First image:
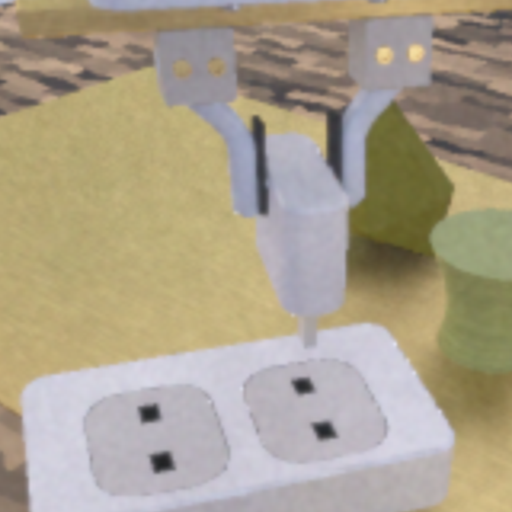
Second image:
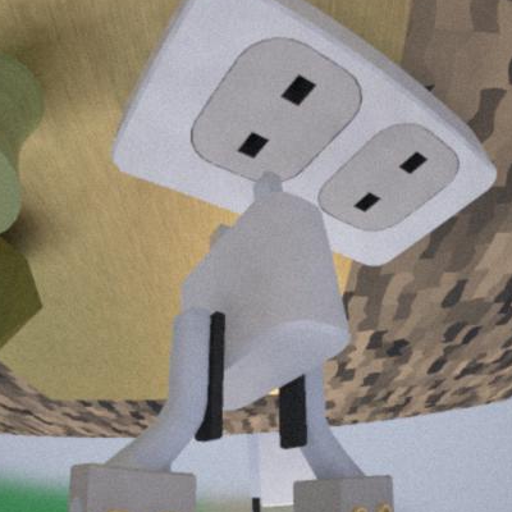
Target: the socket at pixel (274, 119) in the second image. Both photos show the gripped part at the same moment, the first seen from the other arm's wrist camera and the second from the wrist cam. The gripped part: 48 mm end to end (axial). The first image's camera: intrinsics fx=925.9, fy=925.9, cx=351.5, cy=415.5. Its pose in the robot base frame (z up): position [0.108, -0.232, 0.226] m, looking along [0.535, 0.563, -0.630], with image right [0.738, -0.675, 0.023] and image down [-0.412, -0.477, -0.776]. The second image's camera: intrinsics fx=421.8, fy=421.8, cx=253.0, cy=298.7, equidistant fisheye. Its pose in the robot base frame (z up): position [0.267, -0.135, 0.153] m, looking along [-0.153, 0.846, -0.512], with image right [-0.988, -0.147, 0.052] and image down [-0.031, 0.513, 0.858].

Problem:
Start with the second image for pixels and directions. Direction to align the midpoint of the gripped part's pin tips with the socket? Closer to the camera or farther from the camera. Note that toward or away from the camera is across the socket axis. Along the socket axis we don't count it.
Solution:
closer

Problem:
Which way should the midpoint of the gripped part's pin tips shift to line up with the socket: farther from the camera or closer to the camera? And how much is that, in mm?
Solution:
13.6 mm closer

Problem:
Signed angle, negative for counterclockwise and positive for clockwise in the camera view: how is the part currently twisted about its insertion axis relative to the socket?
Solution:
2°

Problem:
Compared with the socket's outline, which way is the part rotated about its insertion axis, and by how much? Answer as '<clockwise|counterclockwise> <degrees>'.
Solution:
clockwise 2

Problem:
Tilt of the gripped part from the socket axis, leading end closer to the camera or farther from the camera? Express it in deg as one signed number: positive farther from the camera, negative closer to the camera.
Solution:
2

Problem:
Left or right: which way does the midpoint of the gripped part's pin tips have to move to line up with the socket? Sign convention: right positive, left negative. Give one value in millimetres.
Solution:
11.0

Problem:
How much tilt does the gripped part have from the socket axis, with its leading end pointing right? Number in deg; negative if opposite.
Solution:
-1

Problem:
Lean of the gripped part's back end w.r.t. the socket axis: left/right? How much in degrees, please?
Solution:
1° right
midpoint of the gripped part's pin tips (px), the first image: [298, 320]
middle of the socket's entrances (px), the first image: [313, 407]
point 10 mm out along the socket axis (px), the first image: [313, 380]
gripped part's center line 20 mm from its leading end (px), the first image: [298, 262]
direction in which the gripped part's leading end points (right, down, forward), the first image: [-0.04, 0.75, 0.66]
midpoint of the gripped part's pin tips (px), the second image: [242, 206]
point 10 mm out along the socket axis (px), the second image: [278, 140]
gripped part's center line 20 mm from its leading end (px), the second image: [246, 265]
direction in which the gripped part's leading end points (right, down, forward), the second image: [-0.07, -0.84, 0.54]
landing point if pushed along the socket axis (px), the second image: [239, 159]
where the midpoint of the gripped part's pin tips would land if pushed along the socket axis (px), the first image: [299, 373]
